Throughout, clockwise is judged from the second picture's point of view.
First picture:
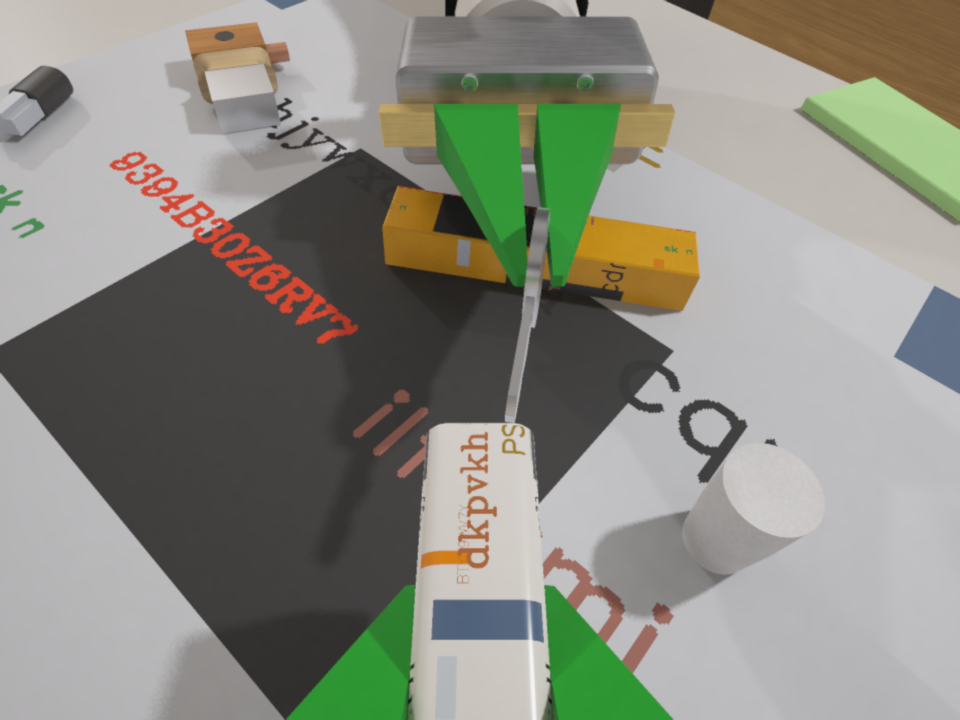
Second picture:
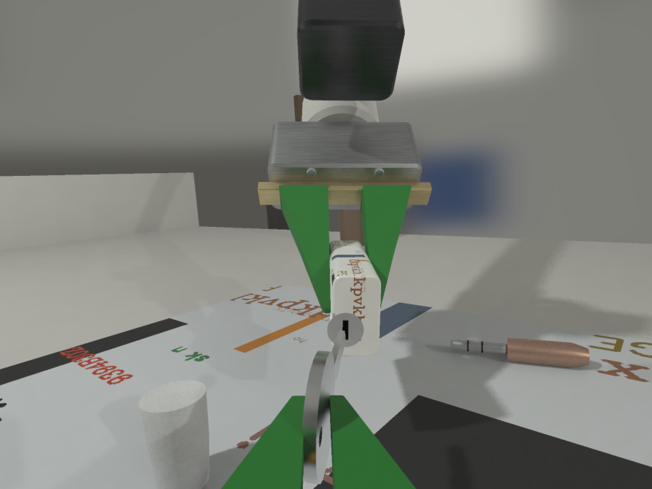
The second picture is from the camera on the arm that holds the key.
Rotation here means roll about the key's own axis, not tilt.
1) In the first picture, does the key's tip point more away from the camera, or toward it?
toward
